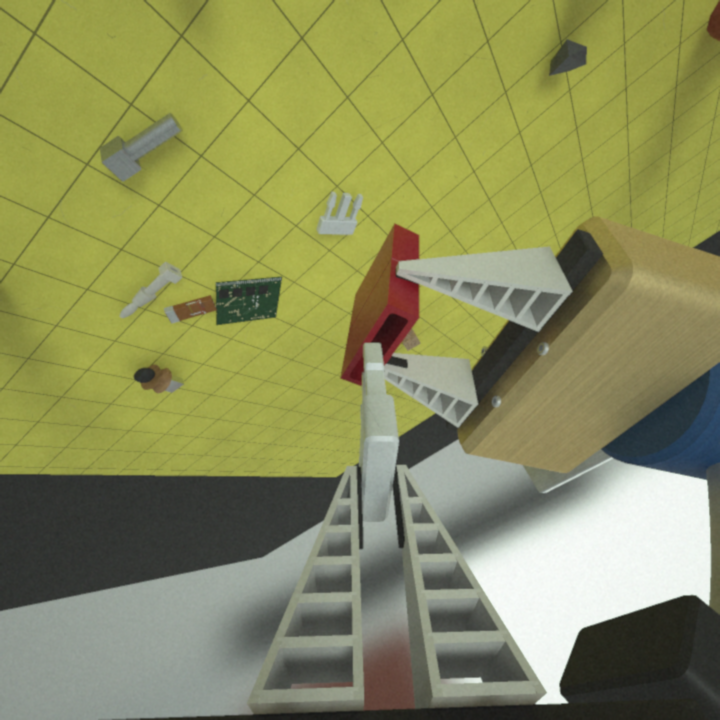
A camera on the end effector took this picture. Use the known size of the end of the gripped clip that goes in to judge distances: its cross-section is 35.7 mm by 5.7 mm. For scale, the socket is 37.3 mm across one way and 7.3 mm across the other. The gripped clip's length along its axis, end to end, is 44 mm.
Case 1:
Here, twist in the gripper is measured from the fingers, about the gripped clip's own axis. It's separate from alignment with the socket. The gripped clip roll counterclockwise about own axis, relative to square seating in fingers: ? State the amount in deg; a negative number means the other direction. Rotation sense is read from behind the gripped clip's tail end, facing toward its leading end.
-1
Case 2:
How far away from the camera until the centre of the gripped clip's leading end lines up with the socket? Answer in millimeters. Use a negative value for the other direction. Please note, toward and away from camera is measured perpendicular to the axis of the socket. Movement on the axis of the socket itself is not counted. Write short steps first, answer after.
Leading end at (369, 379), socket at (376, 350)
Gap along the axis ≈ 11.9 mm
Pushed straight in, it lands at (372, 355)
Its miss has a component of 5.5 px away from the camera
Scale that way ≈ 1.93 px/mm
Offset = 5.5 / 1.93 = 2.8 mm
Answer: -2.8
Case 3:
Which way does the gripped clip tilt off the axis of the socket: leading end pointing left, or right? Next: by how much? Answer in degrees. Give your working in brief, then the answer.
Leading end at (369, 379)
30 mm back along its center line: (374, 446)
If it were straight, that would be at (361, 451)
The difference has a component of 12.2 px right
At about 3.31 px/mm, that's 12.2 / 3.31 = 3.7 mm
Its tail end leans asin(3.7 / 30) = 7° that way, so its leading end points left
Answer: Left, 7°
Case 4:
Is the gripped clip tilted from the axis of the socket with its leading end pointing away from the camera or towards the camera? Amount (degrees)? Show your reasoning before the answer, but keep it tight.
Leading end at (369, 379)
30 mm back along its center line: (374, 446)
If it were straight, that would be at (361, 451)
The difference has a component of 5.4 px towards the camera
At about 1.84 px/mm, that's 5.4 / 1.84 = 2.9 mm
Its tail end leans asin(2.9 / 30) = 6° that way, so its leading end points away from the camera
Answer: Away, 6°
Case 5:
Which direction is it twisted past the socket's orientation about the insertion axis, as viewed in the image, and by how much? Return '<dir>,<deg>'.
counterclockwise,22
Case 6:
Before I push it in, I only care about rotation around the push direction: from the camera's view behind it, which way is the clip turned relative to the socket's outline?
Counterclockwise
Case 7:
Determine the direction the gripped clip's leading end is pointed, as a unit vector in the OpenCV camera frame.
[-0.03, -0.64, 0.77]
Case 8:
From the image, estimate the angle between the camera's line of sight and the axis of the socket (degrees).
44°
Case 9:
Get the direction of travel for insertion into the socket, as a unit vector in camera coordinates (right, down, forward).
[0.10, -0.70, 0.70]
